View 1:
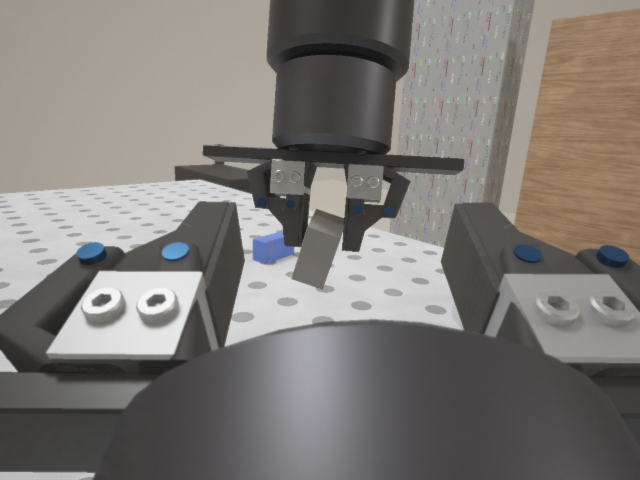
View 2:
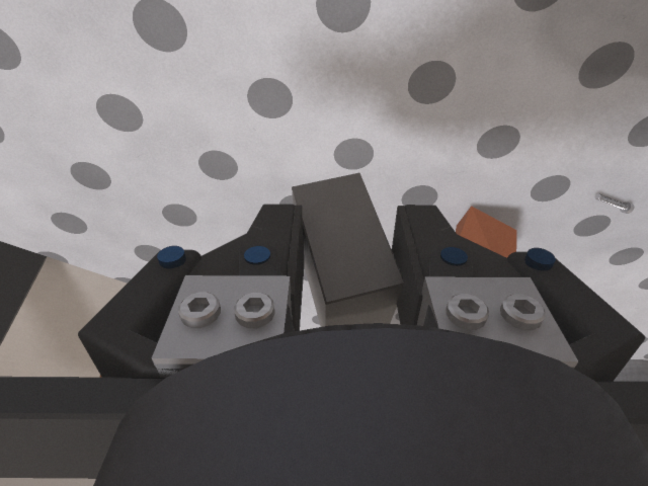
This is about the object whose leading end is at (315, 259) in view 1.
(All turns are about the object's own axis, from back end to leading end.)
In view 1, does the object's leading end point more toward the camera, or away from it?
Toward
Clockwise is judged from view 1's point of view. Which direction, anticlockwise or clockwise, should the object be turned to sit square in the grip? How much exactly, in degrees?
Anticlockwise, 15°
